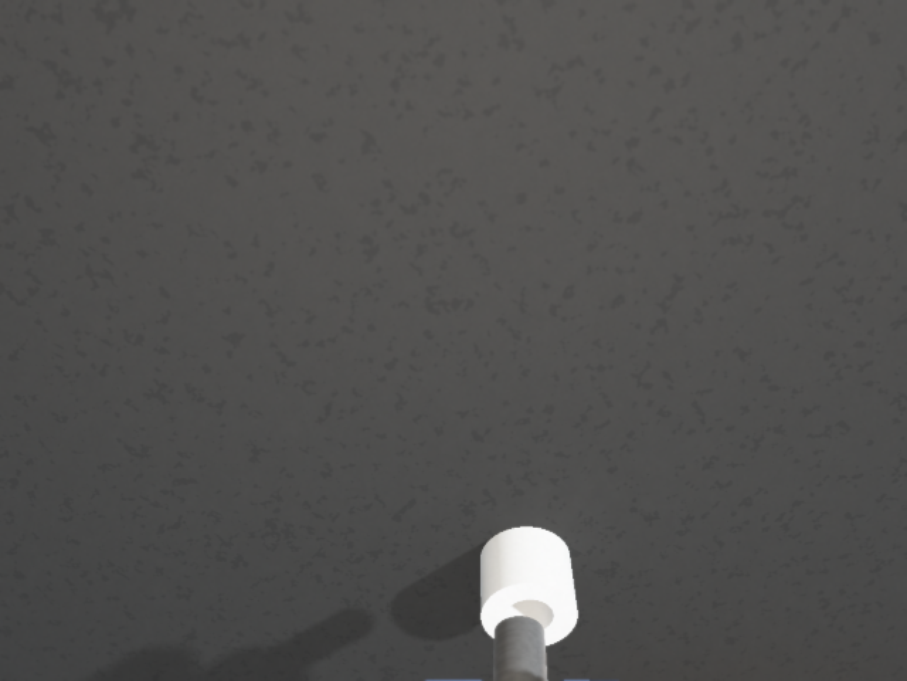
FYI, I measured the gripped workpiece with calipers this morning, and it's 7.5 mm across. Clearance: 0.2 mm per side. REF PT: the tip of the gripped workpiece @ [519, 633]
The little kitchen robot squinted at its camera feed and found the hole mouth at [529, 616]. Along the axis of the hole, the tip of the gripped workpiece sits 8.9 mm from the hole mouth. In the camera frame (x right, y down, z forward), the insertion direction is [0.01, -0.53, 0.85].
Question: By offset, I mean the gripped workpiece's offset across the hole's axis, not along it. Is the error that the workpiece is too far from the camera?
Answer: No
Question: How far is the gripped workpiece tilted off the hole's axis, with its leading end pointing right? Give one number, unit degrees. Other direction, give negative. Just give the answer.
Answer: 2
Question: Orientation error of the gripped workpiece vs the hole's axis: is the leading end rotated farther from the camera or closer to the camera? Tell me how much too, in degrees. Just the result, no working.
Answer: 2° farther
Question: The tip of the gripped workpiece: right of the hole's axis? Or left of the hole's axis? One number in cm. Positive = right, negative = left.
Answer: -0.17
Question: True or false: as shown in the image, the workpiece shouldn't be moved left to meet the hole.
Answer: True
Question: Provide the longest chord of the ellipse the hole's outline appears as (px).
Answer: 49
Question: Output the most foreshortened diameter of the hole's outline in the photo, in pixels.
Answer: 33
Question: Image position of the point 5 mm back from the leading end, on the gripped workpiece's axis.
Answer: [519, 661]
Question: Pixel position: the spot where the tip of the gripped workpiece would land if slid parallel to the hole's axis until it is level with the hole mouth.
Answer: [516, 587]
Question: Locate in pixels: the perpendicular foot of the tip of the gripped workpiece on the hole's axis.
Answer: [532, 663]
